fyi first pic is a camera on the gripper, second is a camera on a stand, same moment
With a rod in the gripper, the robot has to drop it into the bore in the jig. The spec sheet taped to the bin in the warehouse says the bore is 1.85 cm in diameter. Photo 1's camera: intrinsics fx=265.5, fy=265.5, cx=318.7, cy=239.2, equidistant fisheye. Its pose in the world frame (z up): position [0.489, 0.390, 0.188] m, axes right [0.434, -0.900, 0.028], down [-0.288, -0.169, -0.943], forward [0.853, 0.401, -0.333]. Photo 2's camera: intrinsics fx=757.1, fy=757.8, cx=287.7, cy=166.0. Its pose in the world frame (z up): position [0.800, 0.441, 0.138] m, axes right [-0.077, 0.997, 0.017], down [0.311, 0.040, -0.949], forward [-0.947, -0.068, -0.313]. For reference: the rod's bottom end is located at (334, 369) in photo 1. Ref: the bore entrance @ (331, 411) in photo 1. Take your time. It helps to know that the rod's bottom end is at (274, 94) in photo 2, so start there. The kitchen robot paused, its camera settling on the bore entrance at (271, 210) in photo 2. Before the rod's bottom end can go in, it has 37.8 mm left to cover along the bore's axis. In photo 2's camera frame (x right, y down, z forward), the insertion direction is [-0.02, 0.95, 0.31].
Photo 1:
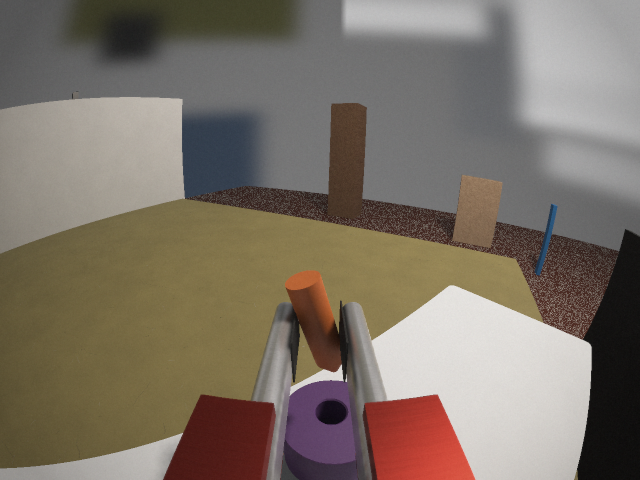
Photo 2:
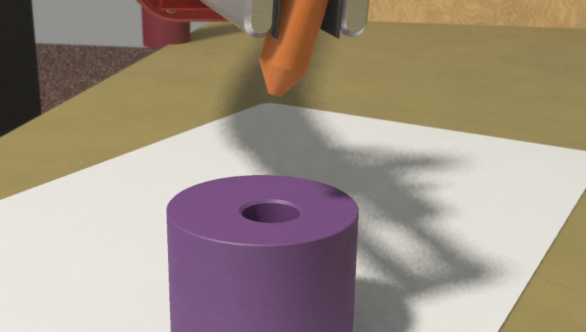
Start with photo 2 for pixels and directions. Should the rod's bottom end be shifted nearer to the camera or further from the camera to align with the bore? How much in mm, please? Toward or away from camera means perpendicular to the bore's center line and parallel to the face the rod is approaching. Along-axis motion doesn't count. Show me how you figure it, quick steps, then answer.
Photo 2: leading end at (274, 94), bore at (271, 210)
Photo 1: leading end at (334, 369), bore at (331, 411)
Let g be the gap along the axis, d the offset away from photo 2's camera, and s the offset to the right in photo 2
s ≈ 0.7 mm
In photo 2 it looks 34.9 mm out along the axis: 0.93 g + 0.37 d = 34.9
In photo 1 it looks 21.8 mm out along the axis: 0.55 g - 0.81 d + 0.2 s = 21.8
Solving: g = 37.9 mm, d = -1.0 mm
So: Further, 1.0 mm
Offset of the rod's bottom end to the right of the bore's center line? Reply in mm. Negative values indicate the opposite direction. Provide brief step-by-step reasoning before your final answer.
Leading end at (274, 94), bore at (271, 210)
Gap along the axis ≈ 37.8 mm
Pushed straight in, it lands at (273, 211)
Its miss has a component of 2.3 px to the right
Scale that way ≈ 3.15 px/mm
Offset = 2.3 / 3.15 = 0.7 mm
So: 0.7
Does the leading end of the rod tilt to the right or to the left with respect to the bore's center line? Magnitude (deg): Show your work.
Leading end at (274, 94)
20 mm back along its center line: (293, 30)
If it were straight, that would be at (275, 27)
The difference has a component of 18.2 px to the right
At about 3.39 px/mm, that's 18.2 / 3.39 = 5.4 mm
Its rear end leans asin(5.4 / 20) = 16° that way, so its leading end points to the left
So: Left, 16 degrees
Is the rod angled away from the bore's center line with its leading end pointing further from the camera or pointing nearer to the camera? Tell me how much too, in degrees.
Nearer, 6 degrees
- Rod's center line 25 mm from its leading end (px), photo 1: (321, 334)
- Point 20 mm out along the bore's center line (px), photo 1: (333, 391)
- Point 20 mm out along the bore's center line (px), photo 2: (271, 150)
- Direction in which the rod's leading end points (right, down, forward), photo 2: [-0.28, 0.94, 0.19]
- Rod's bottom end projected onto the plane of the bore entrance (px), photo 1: (330, 410)
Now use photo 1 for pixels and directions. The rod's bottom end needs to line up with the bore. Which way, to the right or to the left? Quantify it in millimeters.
Right, 0.5 mm
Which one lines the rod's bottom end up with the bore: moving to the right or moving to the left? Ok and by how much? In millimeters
Right, 0.5 mm
